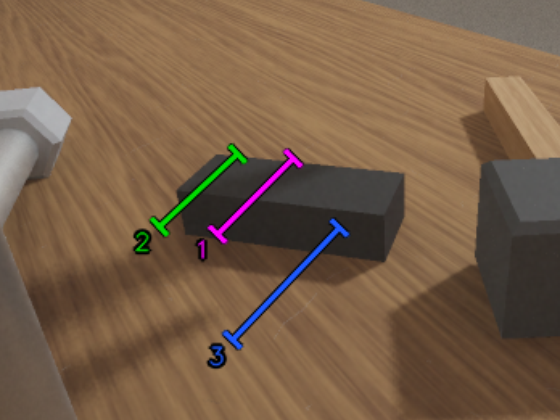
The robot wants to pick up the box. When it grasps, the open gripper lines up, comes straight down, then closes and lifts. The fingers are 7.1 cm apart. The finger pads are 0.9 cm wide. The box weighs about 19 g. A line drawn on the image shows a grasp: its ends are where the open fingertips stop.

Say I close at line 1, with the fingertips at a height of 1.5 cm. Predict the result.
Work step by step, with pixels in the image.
Open fingertips: (217, 234) and (293, 158)
Way in: clear.
The fingers overlap it by 0.8 cm from their tips.
Width at the pads: 3.6 cm
Once gripped, the pads press on it head-on.
Weight: about 19 g
Center of mass: (294, 204), 1.7 cm horizontally from the middle of where it's gripped
The pads can hold that.
Answer: It's held firmly, and lifts cleanly.
